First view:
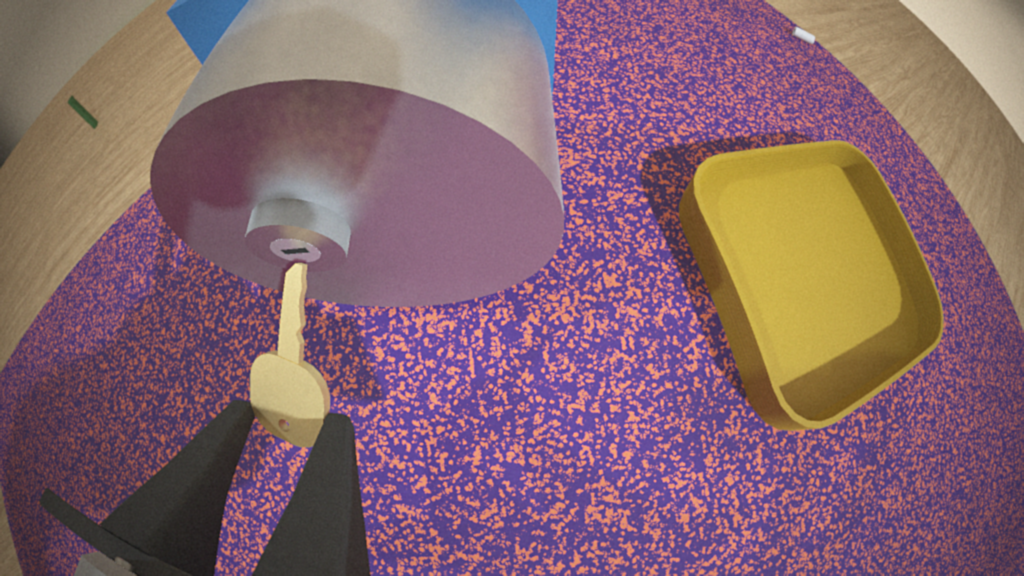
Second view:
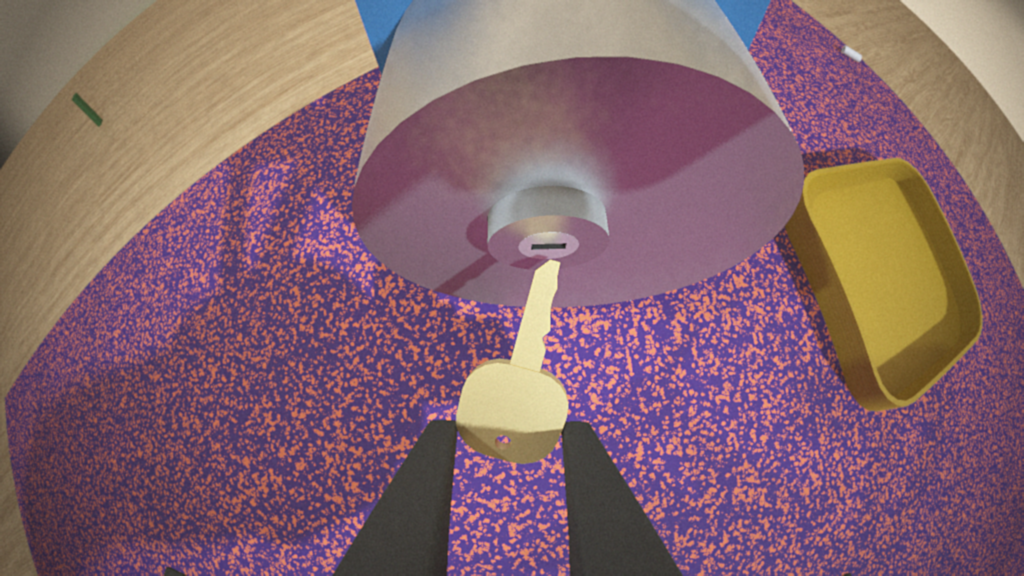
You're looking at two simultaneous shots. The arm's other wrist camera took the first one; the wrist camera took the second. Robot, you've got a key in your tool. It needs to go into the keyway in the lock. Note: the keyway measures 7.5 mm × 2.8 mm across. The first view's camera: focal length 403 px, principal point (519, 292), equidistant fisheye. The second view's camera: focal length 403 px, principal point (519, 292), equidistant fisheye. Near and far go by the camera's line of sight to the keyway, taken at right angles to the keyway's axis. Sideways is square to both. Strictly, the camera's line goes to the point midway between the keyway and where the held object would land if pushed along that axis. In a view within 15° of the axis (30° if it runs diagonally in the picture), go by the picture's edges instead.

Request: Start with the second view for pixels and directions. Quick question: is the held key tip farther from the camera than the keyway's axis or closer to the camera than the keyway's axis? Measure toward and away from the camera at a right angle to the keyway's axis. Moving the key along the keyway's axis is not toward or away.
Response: Farther
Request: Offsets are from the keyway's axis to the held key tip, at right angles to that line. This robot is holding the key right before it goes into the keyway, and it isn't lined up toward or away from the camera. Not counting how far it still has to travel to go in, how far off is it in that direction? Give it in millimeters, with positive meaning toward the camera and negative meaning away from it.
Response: -2 mm
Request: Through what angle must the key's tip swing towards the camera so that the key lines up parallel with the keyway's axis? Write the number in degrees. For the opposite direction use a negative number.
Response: -28.0
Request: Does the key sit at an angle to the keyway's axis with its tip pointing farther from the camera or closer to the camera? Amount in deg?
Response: Closer, 28.0 deg
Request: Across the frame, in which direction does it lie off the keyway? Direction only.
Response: right
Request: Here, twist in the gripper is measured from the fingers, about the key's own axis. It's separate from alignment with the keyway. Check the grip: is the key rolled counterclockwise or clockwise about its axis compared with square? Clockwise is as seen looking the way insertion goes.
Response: Counterclockwise
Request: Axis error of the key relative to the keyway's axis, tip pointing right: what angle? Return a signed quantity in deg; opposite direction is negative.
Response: 19.1
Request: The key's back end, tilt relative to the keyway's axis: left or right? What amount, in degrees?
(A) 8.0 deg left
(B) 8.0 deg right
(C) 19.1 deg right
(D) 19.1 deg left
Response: D
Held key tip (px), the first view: (301, 264)
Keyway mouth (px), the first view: (295, 251)
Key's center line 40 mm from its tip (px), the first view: (287, 409)
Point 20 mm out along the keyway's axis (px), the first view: (281, 332)
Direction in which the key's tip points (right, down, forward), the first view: [0.26, -0.95, -0.16]
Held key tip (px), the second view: (555, 261)
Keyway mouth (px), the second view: (548, 246)
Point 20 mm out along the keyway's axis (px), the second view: (554, 338)
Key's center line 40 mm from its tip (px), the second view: (508, 424)
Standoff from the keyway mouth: 3 mm
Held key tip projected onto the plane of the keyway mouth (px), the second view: (554, 250)
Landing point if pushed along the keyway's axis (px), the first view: (303, 254)
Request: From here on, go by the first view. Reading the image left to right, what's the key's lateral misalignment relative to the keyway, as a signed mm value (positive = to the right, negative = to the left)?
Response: +2 mm
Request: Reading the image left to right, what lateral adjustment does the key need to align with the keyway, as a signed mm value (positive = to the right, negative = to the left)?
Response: -2 mm
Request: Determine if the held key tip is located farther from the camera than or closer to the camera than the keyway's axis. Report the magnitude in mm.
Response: Farther, 1 mm
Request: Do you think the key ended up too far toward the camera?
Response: No
